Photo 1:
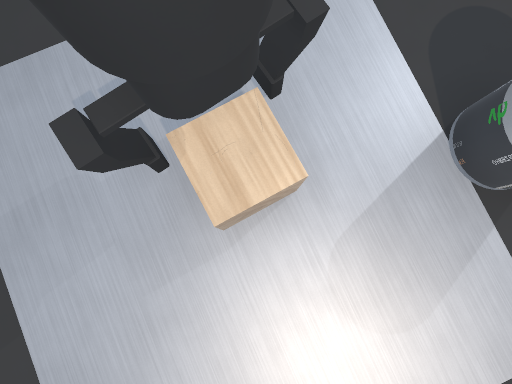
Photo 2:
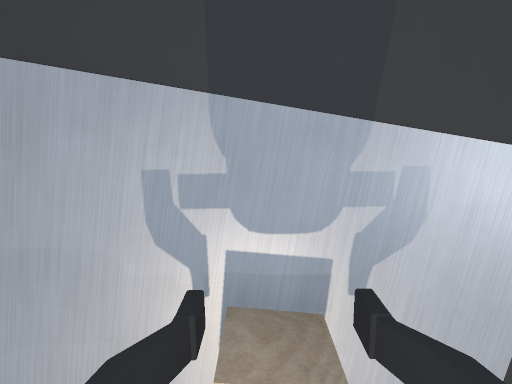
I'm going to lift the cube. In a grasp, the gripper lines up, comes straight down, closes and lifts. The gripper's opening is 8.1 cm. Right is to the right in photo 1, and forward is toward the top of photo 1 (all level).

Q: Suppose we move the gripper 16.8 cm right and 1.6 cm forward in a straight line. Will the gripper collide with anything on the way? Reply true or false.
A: true
